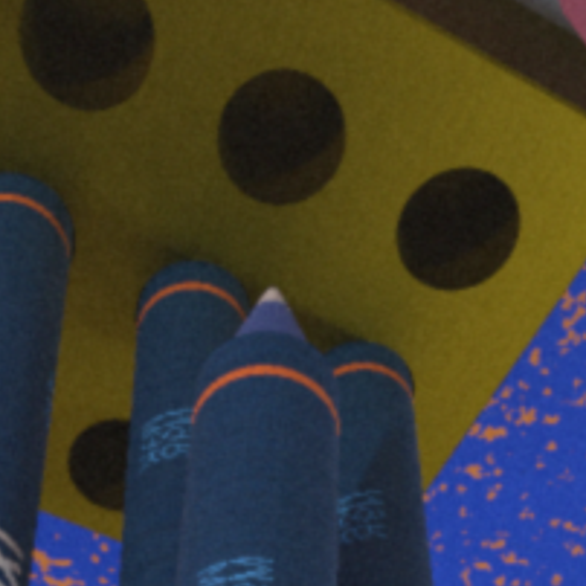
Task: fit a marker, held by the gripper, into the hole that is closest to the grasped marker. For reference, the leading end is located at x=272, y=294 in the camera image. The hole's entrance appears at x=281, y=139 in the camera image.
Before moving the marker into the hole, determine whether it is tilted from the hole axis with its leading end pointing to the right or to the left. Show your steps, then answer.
Leading end at x=272, y=294
50 mm back along its center line: x=258, y=555
If it were straight, that would be at x=278, y=544
The difference has a component of 20.3 px to the left
At about 9.13 px/mm, that's 20.3 / 9.13 = 2.2 mm
Its tail end leans asin(2.2 / 50) = 3° that way, so its leading end points to the right
Final answer: right

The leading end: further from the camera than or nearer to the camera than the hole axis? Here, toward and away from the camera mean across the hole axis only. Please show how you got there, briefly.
Leading end at x=272, y=294, hole at x=281, y=139
Gap along the axis ≈ 37.8 mm
Pushed straight in, it lands at x=269, y=150
Its miss has a component of 10.6 px further from the camera
Scale that way ≈ 7.35 px/mm
Offset = 10.6 / 7.35 = 1.4 mm
Final answer: further

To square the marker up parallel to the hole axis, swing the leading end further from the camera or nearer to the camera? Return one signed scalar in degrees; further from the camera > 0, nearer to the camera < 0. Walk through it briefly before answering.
If it were straight, the marker would be seen about 29° from end-on
It's seen about 31° from end-on
Its tail end leans 31 - 29 = 2° further from the camera, so its leading end points nearer to the camera
Final answer: 2
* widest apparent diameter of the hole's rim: 137 px
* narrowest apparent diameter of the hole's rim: 129 px
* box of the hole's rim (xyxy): [216, 68, 346, 205]
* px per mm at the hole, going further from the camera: 7.4
